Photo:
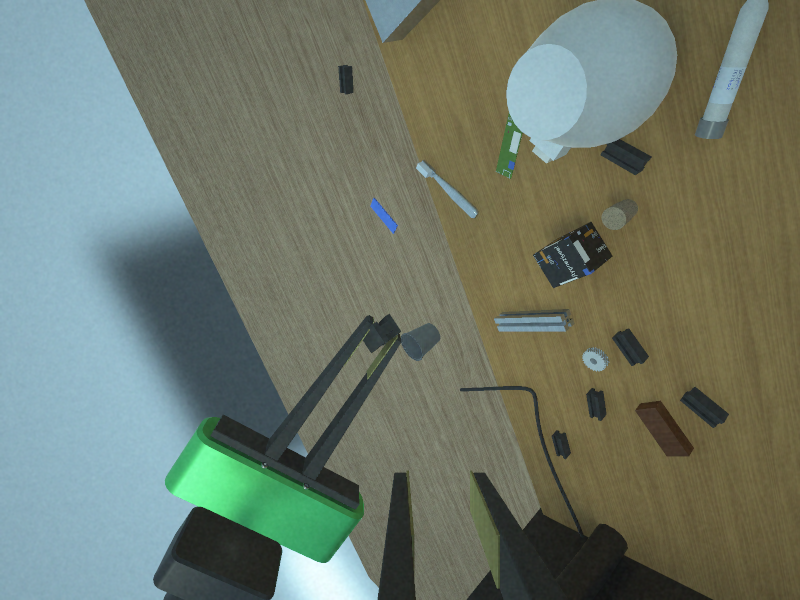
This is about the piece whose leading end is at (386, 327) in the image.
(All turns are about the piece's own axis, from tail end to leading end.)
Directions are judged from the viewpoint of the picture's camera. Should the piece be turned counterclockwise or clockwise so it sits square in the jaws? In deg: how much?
29° counterclockwise
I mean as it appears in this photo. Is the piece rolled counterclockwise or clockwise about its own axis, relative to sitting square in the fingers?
Clockwise
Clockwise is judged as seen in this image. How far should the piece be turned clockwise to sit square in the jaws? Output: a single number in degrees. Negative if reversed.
-29
